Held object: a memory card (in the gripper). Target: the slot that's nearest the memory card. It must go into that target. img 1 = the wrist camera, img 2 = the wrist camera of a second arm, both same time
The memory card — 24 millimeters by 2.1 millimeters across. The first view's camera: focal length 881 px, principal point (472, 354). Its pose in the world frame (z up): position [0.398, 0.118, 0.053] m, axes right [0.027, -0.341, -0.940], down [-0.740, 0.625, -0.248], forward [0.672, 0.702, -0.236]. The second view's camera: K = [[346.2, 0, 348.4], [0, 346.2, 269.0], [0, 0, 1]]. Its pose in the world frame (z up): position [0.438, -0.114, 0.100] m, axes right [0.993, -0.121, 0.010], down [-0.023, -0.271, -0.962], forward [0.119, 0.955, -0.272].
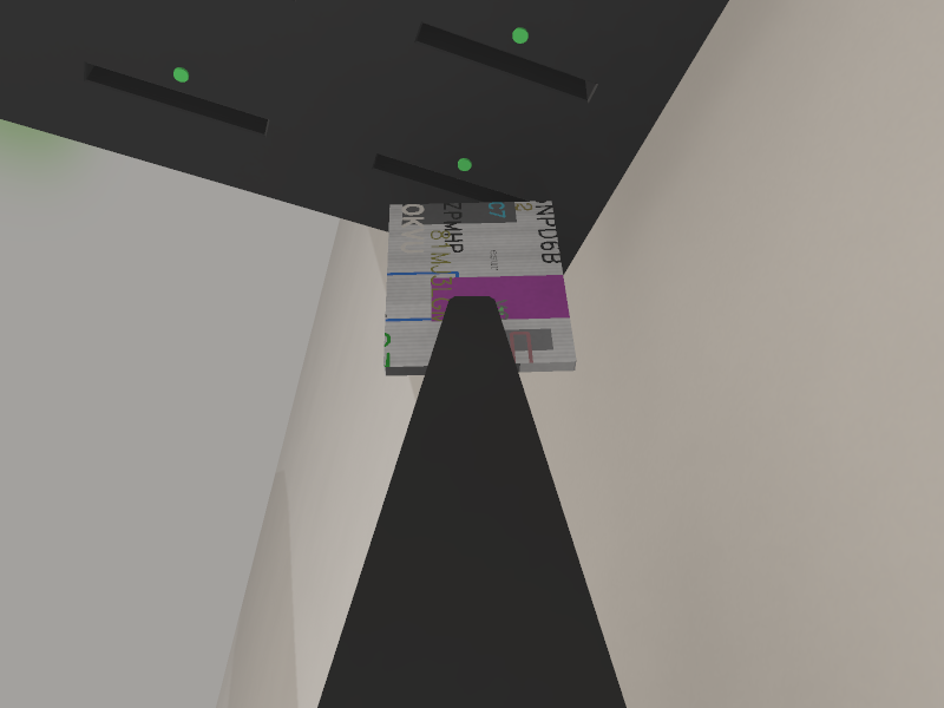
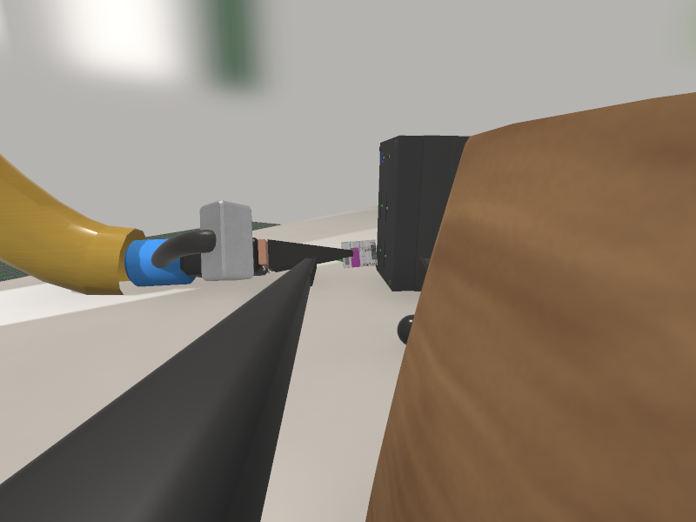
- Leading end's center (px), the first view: (470, 207)
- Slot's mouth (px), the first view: (454, 186)
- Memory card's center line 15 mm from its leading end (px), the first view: (474, 276)
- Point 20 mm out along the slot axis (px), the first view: (448, 277)
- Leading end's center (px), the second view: (376, 252)
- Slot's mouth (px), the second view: (379, 249)
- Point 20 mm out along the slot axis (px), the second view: (358, 249)
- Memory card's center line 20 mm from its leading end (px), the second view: (355, 254)
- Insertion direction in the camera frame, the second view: [0.99, -0.02, 0.12]
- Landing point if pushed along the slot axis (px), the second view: (379, 252)
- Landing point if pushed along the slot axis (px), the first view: (471, 196)
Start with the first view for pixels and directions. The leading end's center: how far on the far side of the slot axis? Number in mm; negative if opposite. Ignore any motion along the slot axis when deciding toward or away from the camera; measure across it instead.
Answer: 2
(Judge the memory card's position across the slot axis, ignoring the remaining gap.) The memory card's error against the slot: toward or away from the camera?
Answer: Away
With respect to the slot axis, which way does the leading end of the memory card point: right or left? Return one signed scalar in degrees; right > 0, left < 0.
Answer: -3.7
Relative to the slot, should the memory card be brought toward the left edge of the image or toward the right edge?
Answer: It should be brought toward the left edge.
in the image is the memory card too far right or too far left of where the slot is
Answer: too far right
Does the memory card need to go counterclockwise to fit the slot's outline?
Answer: No
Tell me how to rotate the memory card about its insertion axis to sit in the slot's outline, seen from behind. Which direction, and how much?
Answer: Clockwise, 20.0 degrees
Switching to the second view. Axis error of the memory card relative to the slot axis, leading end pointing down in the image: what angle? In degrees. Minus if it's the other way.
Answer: -3.7
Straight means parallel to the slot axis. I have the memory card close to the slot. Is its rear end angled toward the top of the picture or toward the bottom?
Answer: Bottom
